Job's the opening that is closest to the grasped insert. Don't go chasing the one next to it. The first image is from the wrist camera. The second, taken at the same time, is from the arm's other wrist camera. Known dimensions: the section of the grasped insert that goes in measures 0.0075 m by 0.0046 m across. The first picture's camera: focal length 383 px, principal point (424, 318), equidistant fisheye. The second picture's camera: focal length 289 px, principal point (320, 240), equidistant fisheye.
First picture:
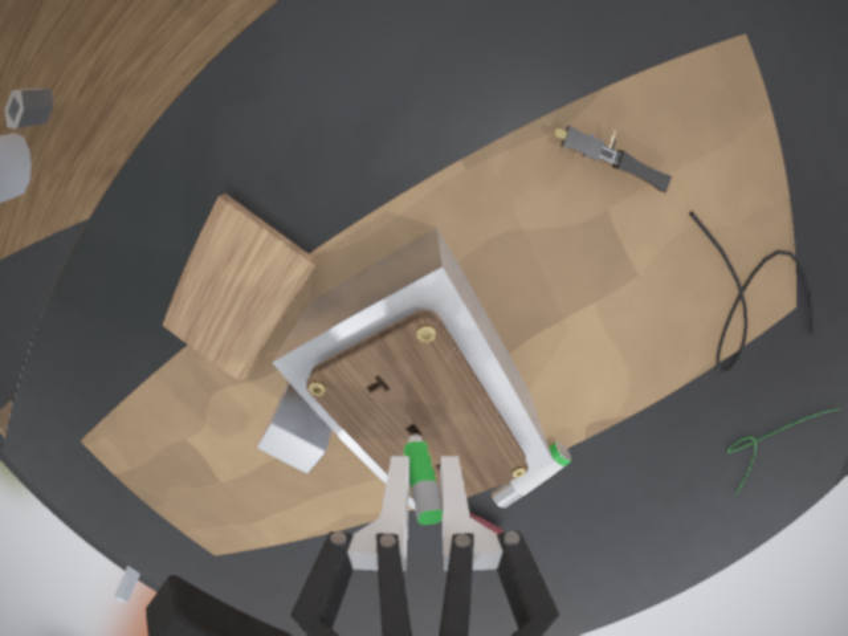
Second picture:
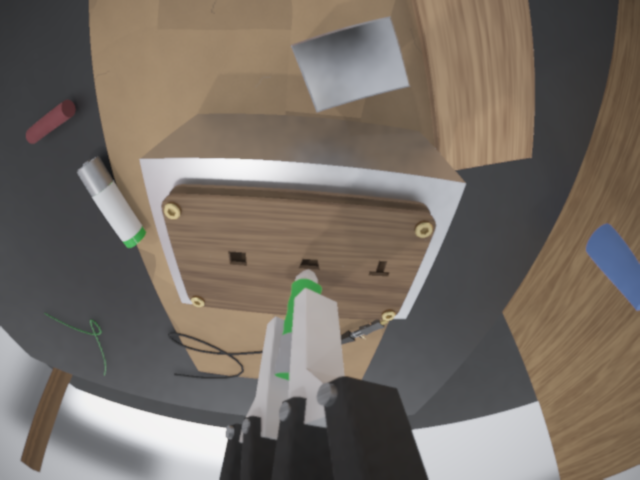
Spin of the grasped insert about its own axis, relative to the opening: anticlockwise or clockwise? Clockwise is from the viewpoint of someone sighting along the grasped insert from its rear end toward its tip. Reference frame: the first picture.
clockwise
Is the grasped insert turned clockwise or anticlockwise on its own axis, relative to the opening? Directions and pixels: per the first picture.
clockwise
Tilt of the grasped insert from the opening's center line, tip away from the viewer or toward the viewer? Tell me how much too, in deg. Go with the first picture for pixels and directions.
toward, 1 degree
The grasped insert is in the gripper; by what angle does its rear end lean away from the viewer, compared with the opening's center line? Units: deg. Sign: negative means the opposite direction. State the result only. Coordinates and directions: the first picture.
1
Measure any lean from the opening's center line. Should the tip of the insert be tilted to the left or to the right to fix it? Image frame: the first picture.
The tip should be tilted to the right.
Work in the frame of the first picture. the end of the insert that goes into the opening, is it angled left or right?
left
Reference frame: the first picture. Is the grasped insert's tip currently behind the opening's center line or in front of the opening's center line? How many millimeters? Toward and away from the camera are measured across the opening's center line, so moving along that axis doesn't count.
0 mm
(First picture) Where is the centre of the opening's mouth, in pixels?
(413, 431)
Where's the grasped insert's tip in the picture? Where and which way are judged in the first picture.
(412, 438)
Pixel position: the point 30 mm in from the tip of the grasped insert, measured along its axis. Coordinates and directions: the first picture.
(426, 495)
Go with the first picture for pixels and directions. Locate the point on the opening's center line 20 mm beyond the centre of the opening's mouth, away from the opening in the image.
(412, 466)
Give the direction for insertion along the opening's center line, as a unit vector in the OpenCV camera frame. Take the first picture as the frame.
[0.00, -0.45, 0.89]
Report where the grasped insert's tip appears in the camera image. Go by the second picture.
(309, 272)
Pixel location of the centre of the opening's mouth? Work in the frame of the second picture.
(309, 264)
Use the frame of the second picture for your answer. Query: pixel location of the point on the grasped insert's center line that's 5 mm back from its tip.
(307, 283)
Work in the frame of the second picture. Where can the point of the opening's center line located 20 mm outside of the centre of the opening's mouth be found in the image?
(308, 306)
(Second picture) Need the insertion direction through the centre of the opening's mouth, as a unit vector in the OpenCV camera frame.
[0.00, -0.63, 0.78]
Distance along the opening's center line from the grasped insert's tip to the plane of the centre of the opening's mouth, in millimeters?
4 mm
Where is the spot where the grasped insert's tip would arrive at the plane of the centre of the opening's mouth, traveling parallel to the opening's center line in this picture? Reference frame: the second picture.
(309, 264)
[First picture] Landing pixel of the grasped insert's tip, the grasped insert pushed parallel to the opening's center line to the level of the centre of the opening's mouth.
(413, 431)
